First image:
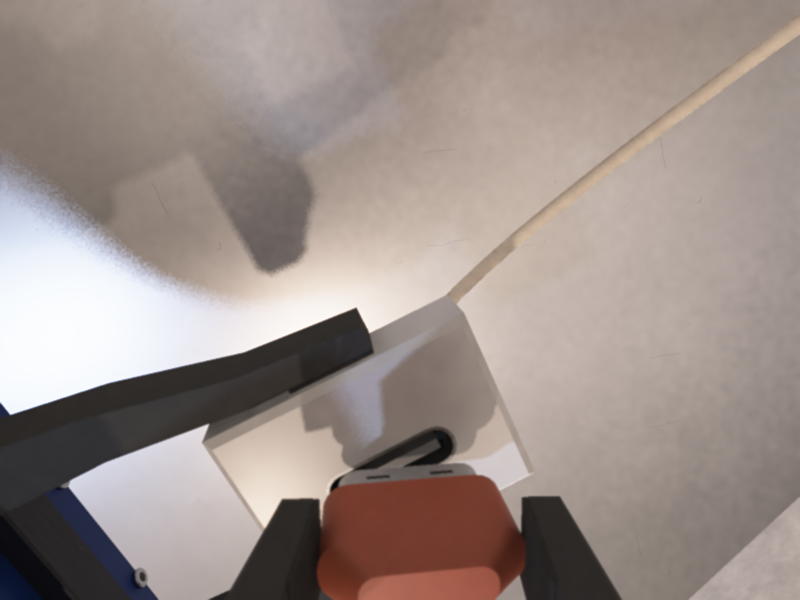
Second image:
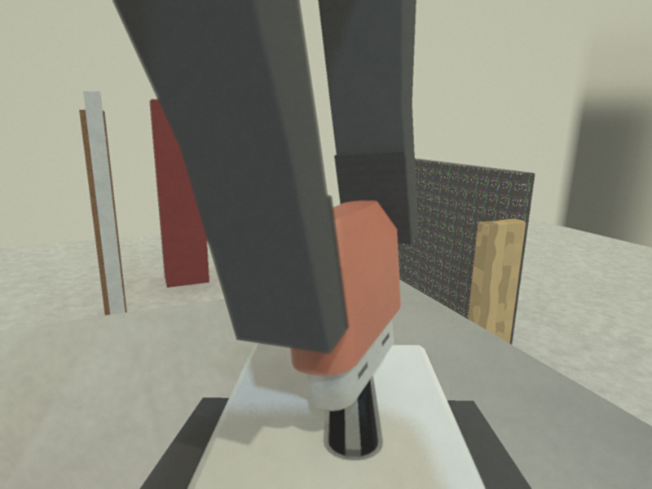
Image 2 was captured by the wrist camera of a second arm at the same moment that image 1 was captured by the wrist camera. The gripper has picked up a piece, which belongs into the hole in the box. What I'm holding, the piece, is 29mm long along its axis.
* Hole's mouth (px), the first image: [391, 469]
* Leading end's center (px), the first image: [408, 484]
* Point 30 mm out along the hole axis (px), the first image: [418, 580]
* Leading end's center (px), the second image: [356, 367]
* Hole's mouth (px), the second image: [351, 404]
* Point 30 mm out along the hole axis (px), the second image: [354, 240]
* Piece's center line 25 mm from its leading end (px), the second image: [345, 233]
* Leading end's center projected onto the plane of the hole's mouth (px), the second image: [355, 397]
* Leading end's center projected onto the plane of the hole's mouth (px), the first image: [403, 467]

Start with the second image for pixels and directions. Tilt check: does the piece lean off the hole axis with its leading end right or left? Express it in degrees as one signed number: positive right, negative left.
+5.2

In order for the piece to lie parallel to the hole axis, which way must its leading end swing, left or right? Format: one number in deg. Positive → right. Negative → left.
-5.2

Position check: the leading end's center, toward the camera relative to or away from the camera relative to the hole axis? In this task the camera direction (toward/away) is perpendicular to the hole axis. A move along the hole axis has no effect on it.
Away

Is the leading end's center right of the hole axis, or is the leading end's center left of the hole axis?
Right

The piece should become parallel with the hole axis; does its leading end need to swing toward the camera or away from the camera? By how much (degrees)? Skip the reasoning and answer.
Toward, 1.5 degrees

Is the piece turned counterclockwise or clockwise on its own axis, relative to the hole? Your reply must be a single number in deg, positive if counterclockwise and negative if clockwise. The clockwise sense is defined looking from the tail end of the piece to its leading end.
-24.0

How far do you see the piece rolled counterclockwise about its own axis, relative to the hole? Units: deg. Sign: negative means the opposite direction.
-24.0

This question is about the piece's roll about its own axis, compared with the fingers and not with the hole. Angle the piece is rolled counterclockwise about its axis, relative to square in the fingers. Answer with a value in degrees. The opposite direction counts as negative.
+0.3
